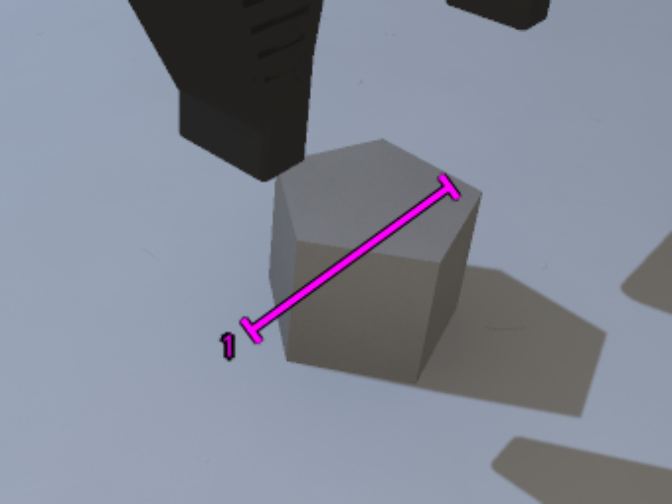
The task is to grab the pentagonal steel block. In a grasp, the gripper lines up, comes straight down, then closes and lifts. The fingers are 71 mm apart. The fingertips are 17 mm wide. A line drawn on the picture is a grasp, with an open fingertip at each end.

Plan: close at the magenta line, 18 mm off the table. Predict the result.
It's held firmly, and lifts cleanly.
